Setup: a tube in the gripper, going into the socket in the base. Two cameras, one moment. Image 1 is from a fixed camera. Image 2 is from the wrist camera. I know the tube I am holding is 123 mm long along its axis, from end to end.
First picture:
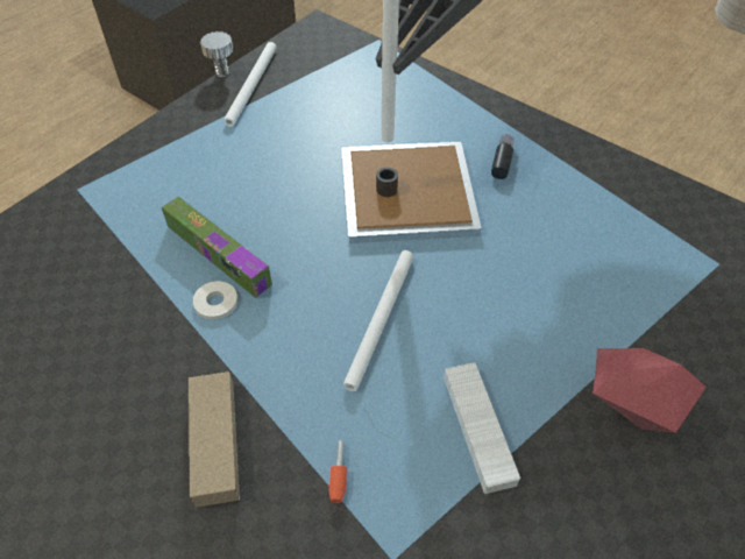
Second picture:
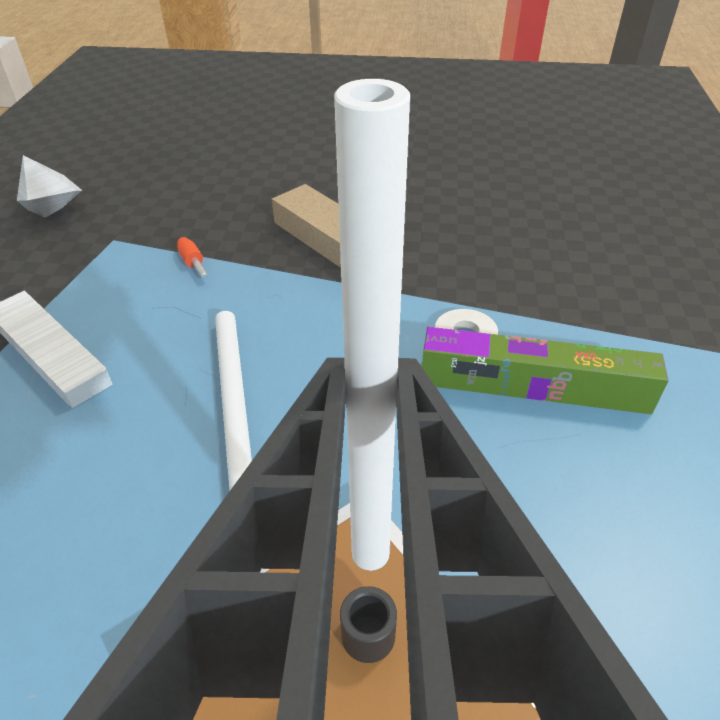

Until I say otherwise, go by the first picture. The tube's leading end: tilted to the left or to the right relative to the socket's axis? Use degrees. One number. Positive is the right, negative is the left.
0
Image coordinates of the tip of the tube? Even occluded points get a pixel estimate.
[387, 138]
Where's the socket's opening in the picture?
[387, 174]
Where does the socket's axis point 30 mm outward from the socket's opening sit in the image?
[387, 145]
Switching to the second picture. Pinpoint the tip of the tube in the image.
[370, 552]
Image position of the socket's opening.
[368, 612]
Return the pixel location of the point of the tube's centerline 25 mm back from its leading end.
[370, 501]
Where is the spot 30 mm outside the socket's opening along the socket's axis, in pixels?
[368, 566]
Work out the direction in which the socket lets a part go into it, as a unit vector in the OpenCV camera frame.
[0.01, 0.71, 0.71]
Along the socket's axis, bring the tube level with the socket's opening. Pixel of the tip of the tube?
[369, 612]
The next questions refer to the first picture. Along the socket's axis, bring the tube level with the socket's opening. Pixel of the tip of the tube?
[386, 174]
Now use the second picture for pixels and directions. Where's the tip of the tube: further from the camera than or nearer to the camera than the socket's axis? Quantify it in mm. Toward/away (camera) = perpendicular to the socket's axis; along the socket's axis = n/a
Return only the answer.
0.2 mm further
